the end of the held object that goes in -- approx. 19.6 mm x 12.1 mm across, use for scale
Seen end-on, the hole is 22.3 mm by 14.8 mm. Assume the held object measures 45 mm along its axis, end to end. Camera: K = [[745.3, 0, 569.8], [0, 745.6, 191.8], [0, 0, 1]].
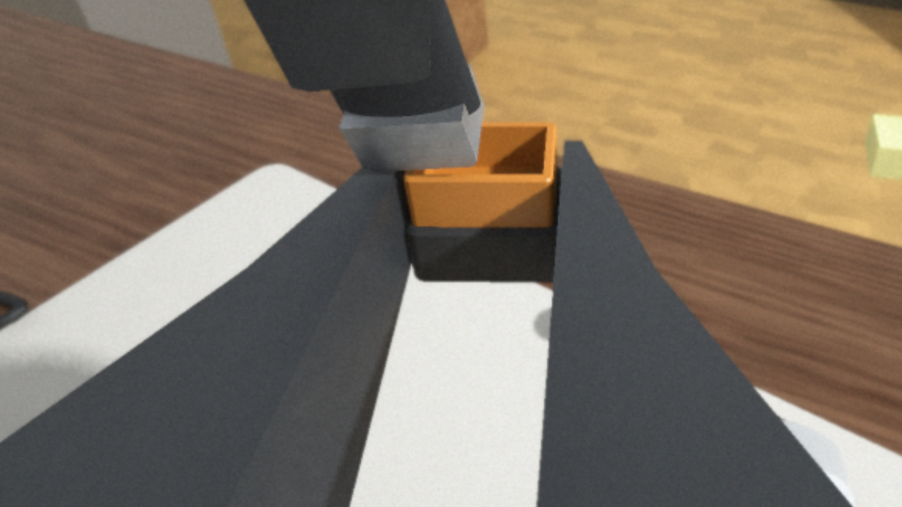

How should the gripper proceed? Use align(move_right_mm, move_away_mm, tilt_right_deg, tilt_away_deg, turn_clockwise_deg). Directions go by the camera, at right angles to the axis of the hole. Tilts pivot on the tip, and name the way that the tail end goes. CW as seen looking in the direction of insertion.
align(9.3, 1.5, 10, 15, -2)
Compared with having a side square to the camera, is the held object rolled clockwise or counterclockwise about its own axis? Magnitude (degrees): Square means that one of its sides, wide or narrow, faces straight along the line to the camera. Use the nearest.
27 degrees clockwise
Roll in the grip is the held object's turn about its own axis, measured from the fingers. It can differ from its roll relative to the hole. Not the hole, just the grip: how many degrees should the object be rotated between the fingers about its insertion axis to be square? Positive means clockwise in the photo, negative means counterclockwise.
-13°
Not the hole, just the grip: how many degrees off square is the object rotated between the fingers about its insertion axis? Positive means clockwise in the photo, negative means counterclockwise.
13°
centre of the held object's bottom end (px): [428, 144]
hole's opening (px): [482, 149]
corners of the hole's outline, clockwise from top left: [427, 126], [547, 126], [543, 174], [413, 174]
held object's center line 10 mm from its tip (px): [410, 106]
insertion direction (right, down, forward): [0.01, 0.78, 0.63]
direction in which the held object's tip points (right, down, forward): [0.13, 0.57, 0.81]
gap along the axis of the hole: 3 mm
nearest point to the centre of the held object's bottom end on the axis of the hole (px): [481, 133]
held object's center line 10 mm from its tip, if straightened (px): [420, 95]
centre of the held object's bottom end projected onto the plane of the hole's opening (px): [431, 160]
